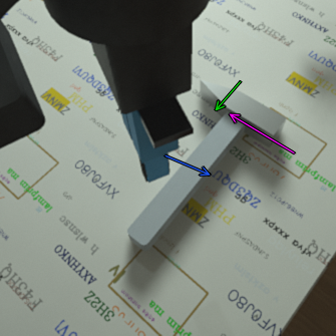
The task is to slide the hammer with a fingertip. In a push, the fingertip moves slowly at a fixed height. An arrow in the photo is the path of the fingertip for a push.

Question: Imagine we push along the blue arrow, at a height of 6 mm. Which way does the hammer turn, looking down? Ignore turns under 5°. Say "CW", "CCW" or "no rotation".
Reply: CCW

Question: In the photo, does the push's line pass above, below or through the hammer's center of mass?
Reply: Below it

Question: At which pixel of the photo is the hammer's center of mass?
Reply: [240, 119]

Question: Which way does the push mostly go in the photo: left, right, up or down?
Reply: right

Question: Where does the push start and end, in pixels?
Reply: From [165, 155] to [208, 174]
